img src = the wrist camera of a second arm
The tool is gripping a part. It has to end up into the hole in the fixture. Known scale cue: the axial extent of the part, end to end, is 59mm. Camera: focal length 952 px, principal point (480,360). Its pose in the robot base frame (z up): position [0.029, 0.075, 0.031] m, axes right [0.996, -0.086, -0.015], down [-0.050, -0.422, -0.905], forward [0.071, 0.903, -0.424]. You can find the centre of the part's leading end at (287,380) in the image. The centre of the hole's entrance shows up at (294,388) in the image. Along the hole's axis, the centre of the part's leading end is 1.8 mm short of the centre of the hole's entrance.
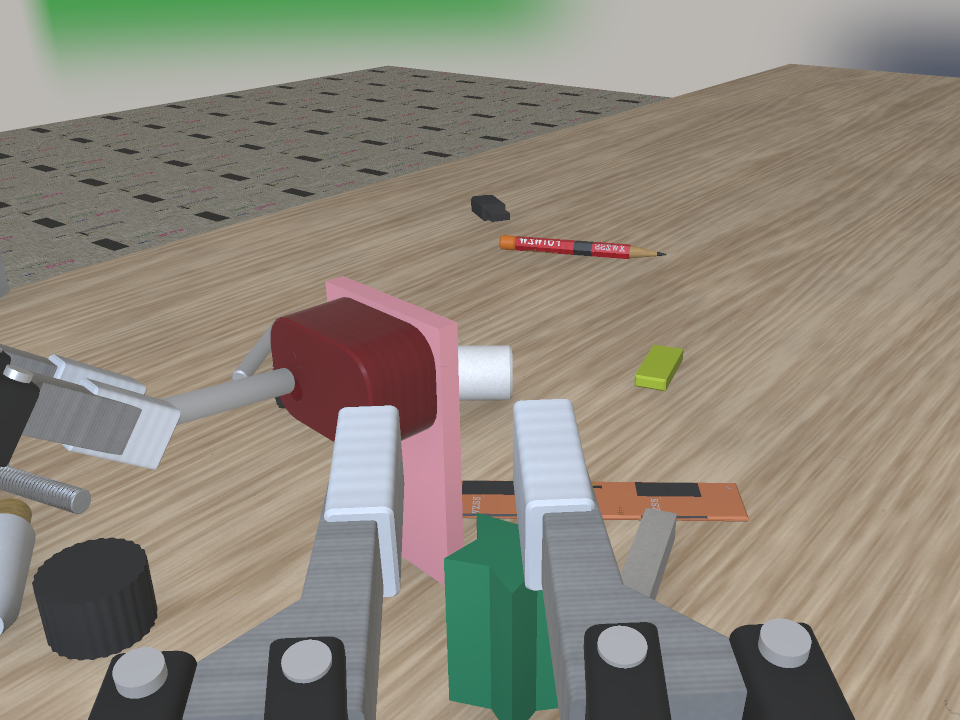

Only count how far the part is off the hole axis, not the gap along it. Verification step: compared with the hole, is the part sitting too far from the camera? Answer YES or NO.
NO
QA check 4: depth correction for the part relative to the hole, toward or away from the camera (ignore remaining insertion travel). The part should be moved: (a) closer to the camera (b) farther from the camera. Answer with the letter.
b
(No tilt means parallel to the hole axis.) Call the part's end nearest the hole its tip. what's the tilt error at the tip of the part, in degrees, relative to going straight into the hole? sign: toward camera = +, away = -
-16°
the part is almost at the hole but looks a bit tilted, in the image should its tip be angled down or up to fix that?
its tip should be angled up.
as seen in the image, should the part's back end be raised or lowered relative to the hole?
it should be lowered.
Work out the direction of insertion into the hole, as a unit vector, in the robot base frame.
[0.78, 0.62, 0.00]
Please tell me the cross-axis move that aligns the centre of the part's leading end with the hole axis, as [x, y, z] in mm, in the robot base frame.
[0.2, -0.2, -3.1]
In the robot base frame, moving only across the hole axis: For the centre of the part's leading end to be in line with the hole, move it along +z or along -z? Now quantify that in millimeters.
-z, 3.1 mm
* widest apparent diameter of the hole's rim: 27 px
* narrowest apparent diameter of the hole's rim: 13 px
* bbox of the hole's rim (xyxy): [287, 376, 302, 401]
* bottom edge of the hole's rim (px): (299,401)
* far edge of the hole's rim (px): (289,391)
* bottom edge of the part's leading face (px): (290,390)
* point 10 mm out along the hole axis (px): (262,401)
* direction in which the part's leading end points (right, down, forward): [0.56, -0.18, 0.81]
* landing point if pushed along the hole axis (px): (293,378)
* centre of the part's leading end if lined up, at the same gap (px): (289,391)
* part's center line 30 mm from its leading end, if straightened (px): (182,419)
